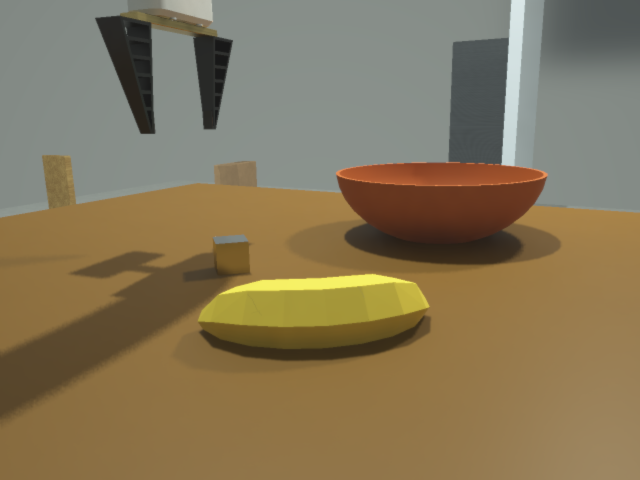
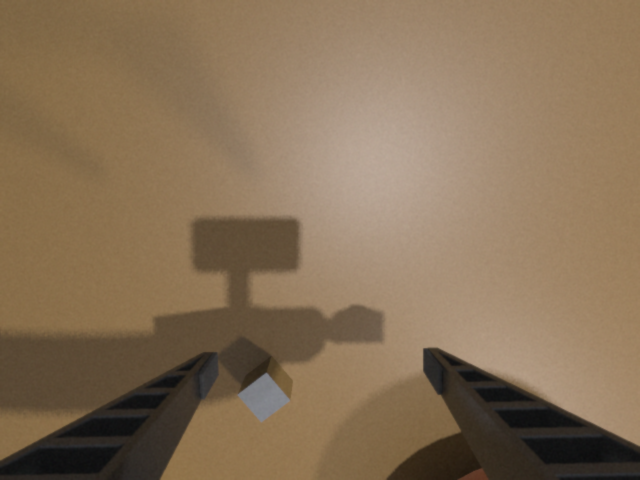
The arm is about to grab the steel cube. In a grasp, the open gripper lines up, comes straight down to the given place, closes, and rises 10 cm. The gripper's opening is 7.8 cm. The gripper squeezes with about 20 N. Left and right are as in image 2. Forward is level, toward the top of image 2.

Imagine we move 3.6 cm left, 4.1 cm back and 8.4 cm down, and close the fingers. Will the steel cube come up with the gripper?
No.
